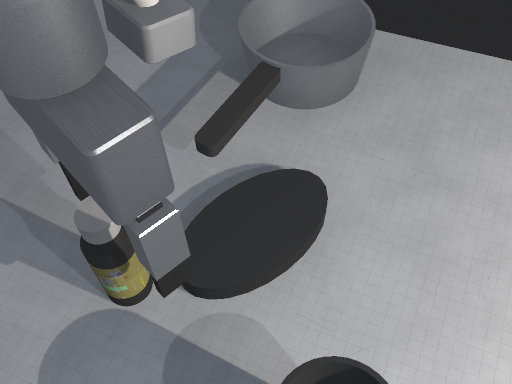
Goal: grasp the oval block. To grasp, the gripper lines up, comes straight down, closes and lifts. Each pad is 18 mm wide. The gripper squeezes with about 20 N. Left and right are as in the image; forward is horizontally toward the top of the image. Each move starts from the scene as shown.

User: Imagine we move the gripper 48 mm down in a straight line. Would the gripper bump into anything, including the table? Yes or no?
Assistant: No

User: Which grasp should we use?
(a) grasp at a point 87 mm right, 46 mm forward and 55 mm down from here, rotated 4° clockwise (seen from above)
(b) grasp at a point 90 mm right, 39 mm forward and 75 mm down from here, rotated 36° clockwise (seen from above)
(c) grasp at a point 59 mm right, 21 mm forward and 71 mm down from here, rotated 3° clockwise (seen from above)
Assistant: (c)

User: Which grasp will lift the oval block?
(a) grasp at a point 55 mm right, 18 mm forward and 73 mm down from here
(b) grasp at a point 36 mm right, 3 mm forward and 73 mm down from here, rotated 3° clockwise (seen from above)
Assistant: (a)
